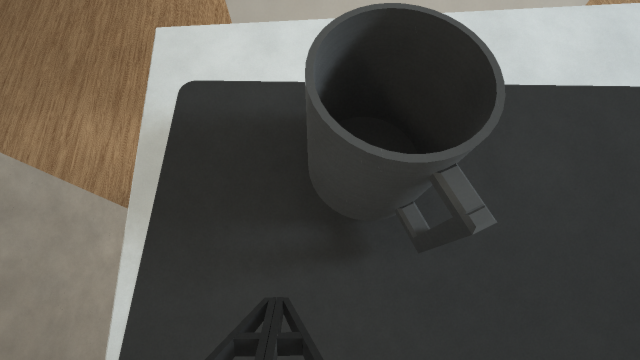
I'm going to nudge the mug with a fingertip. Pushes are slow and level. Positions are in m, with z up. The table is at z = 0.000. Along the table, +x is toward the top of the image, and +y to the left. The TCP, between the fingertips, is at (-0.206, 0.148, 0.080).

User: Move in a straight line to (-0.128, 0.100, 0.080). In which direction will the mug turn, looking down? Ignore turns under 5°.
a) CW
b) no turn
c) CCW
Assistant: b
